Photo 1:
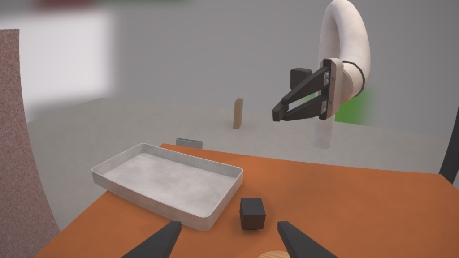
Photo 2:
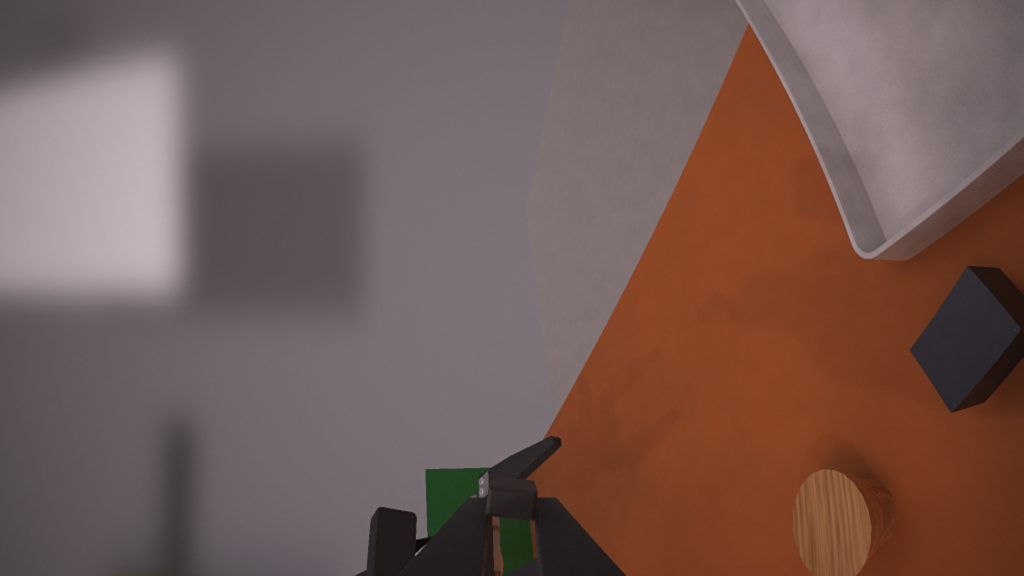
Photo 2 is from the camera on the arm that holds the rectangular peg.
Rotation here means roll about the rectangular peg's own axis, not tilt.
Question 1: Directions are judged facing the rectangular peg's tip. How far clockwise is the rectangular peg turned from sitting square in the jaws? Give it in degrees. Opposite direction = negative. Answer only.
-6
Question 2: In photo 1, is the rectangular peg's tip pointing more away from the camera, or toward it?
toward
